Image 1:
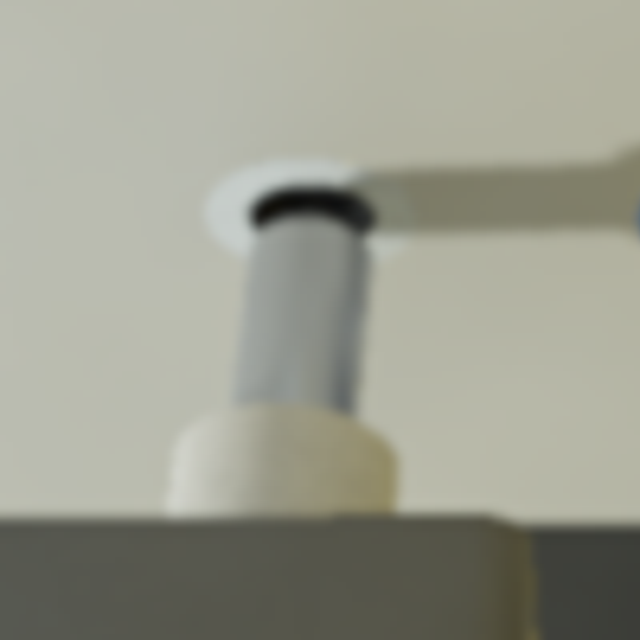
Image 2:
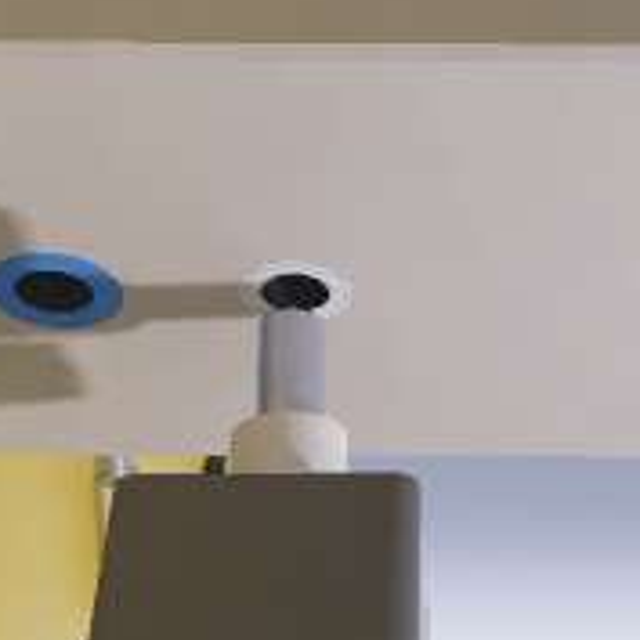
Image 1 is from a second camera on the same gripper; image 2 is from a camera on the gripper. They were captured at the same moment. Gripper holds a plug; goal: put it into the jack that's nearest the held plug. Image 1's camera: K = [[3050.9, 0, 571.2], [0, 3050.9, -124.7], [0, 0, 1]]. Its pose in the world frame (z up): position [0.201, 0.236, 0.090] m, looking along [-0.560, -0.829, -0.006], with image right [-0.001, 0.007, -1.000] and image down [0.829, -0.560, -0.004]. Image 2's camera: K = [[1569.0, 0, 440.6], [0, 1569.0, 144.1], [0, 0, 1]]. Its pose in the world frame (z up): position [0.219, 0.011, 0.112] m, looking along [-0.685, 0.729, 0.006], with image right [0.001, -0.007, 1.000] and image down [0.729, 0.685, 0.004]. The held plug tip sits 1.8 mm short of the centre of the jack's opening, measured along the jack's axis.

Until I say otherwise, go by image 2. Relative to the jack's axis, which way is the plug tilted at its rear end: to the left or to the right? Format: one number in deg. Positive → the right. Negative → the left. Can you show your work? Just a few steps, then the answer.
Tip at x=292, y=317
10 mm back along its center line: x=289, y=426
If it were straight, that would be at x=284, y=424
The difference has a component of 5.1 px to the right
At about 12.54 px/mm, that's 5.1 / 12.54 = 0.4 mm
Its rear end leans asin(0.4 / 10) = 2° that way, so its tip points to the left
Final answer: 2
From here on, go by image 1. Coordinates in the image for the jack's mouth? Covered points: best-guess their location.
x=311, y=216
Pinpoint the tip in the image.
x=313, y=240
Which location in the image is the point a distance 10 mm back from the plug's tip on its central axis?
x=291, y=440
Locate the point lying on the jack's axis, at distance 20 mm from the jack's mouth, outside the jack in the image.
x=285, y=639
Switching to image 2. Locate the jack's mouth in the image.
x=295, y=292
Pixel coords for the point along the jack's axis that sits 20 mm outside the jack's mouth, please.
x=280, y=513
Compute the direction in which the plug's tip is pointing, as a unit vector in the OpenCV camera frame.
[-0.04, -0.80, 0.59]
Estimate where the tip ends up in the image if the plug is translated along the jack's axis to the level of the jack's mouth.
x=293, y=299
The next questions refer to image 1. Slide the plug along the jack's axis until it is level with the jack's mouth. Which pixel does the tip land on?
x=315, y=204
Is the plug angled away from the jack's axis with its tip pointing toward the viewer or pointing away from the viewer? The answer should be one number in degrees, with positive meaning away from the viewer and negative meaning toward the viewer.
2
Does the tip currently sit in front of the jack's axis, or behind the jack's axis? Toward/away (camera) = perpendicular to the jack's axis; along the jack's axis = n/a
in front
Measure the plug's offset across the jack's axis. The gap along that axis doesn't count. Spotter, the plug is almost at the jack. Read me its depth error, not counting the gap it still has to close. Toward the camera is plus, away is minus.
+1.0 mm
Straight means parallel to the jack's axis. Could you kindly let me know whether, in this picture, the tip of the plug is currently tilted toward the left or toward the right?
The tip is tilted toward the right.
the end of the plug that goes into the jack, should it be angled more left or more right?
left
